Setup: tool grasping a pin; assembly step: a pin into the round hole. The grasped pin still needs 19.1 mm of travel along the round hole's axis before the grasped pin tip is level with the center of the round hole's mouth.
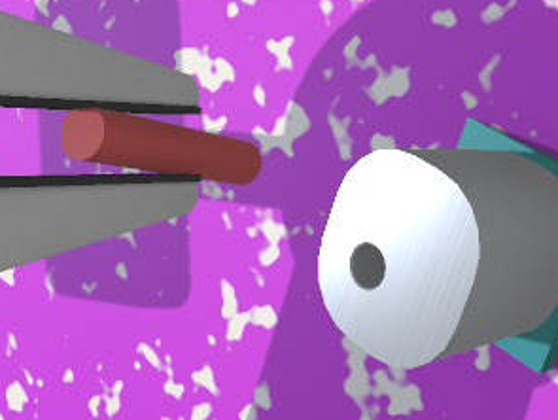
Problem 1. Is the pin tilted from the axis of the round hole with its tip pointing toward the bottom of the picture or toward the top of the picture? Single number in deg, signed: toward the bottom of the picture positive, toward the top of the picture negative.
6
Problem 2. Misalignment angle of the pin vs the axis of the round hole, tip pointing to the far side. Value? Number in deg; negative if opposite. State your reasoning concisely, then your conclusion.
If it were straight, the pin would be seen about 50° from end-on
It's seen about 37° from end-on
Its back end leans 50 - 37 = 13° to the near side, so its tip points to the far side
Answer: 13
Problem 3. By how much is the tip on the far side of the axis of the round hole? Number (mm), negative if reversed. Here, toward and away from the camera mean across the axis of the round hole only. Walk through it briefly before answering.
Tip at (242, 163), round hole at (367, 266)
Gap along the axis ≈ 19.1 mm
Pushed straight in, it lands at (336, 162)
Its miss has a component of 23.4 px to the far side
Scale that way ≈ 4.65 px/mm
Offset = 23.4 / 4.65 = 5.0 mm
Answer: 5.0
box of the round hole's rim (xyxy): [351, 244, 384, 288]
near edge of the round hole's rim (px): (384, 265)
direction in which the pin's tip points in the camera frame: [0.35, 0.12, 0.93]
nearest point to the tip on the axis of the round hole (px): (275, 280)
